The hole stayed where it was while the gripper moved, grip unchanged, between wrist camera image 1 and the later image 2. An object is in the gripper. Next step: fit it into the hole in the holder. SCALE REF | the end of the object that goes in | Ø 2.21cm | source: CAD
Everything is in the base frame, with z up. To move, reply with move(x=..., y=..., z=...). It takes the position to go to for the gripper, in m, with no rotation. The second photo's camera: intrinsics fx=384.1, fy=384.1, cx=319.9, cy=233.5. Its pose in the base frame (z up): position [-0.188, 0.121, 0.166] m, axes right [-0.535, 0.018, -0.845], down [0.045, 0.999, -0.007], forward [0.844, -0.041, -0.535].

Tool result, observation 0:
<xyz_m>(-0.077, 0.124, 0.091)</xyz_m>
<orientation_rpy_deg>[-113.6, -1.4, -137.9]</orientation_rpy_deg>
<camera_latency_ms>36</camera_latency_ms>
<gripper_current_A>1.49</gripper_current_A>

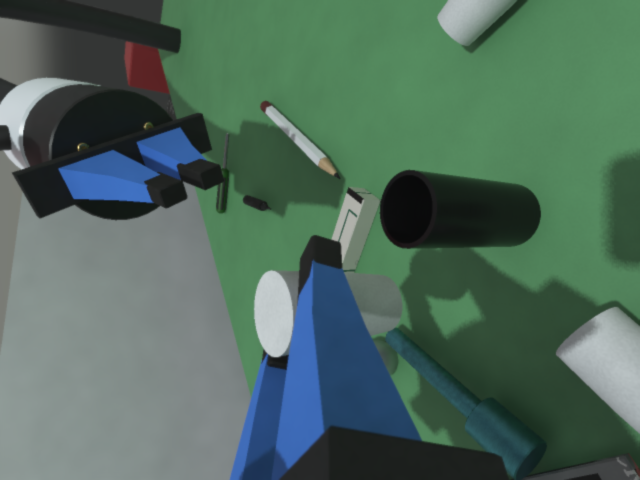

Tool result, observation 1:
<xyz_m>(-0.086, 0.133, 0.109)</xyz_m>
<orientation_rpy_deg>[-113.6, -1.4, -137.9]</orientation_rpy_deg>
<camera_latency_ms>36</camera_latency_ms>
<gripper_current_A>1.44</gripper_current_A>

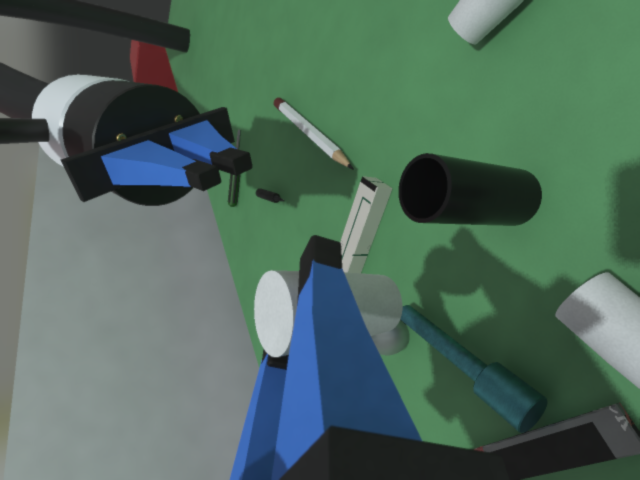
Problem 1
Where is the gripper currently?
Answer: (-0.086, 0.133, 0.109)
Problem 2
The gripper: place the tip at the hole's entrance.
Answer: move(x=-0.086, y=0.093, z=0.087)
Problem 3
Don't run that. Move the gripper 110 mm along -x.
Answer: move(x=-0.196, y=0.133, z=0.109)
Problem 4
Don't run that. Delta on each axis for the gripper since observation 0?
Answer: (-0.009, 0.009, 0.018)
